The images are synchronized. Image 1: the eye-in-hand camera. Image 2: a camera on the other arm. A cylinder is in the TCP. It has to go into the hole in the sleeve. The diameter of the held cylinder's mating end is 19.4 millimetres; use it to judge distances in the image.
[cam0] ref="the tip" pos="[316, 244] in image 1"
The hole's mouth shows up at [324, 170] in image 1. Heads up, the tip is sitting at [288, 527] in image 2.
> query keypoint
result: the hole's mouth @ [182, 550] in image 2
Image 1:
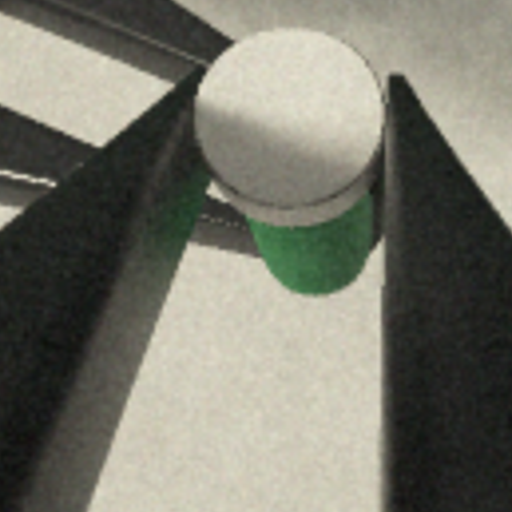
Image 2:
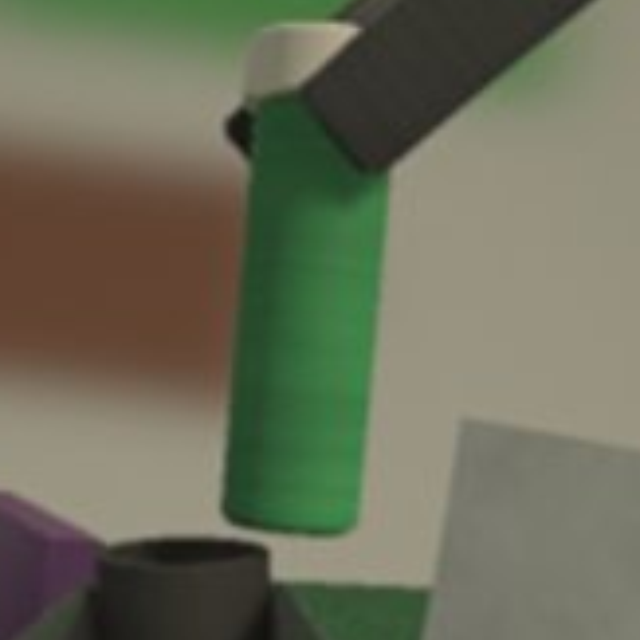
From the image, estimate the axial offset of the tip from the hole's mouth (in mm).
2.2 mm

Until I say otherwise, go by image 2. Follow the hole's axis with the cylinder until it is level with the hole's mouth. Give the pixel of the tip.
[288, 543]

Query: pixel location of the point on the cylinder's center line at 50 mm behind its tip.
[320, 171]

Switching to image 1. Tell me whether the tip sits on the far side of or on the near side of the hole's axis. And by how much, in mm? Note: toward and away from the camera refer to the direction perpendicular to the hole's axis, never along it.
Near side, 15.1 mm

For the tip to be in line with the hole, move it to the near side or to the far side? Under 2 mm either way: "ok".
Far side

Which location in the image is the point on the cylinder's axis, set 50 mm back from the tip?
[298, 159]

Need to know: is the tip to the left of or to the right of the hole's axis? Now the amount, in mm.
Left, 3.0 mm

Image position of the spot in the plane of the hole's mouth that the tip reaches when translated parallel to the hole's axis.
[316, 248]

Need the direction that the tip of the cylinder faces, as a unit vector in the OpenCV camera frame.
[-0.03, 0.34, 0.94]

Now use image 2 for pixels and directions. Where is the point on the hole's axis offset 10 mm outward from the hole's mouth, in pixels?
[181, 477]

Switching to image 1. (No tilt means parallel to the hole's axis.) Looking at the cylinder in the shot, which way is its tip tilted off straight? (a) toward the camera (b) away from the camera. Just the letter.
b

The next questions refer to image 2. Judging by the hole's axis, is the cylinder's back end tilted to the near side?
No

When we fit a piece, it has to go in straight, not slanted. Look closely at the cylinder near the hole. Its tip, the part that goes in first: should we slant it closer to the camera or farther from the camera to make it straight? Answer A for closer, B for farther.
B

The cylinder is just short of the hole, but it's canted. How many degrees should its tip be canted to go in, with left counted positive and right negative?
-5.1°

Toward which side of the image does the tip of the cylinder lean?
Left
